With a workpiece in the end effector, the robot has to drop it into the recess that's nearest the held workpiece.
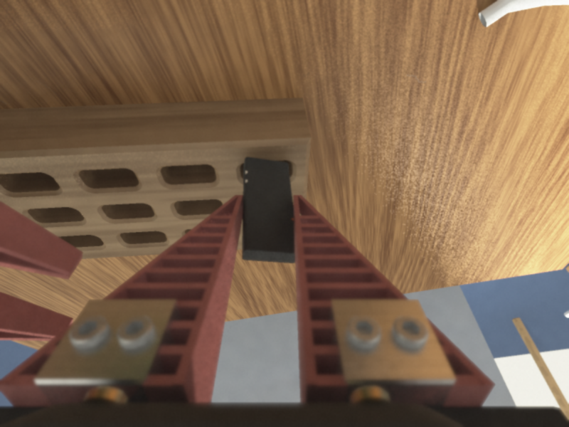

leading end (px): [265, 165]
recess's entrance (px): [266, 173]
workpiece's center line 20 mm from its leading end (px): [267, 200]
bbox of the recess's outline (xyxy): [239, 163, 293, 183]
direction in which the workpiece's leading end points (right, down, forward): [-0.07, -0.76, 0.64]
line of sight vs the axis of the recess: 43°

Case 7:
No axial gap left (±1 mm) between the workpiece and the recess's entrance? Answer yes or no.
yes
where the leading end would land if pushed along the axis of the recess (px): [265, 164]

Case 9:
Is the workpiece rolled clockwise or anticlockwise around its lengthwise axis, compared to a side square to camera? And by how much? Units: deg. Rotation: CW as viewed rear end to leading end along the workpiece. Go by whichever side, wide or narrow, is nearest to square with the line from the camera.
14° clockwise

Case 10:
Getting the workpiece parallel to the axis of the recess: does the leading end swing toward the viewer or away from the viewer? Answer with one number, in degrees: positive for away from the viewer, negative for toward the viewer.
0

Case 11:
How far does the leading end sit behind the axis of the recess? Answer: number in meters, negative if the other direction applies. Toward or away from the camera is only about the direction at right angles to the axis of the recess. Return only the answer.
-0.0053

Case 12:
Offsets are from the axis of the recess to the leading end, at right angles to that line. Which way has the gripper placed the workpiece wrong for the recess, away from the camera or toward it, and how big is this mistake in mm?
Toward the camera, 5.3 mm.

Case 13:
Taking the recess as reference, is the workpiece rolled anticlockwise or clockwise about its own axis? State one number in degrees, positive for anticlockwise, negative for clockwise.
-14

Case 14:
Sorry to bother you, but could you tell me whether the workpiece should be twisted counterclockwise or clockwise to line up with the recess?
Counterclockwise

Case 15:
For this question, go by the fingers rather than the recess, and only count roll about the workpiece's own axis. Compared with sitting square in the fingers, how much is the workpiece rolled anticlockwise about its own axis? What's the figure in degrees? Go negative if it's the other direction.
-14
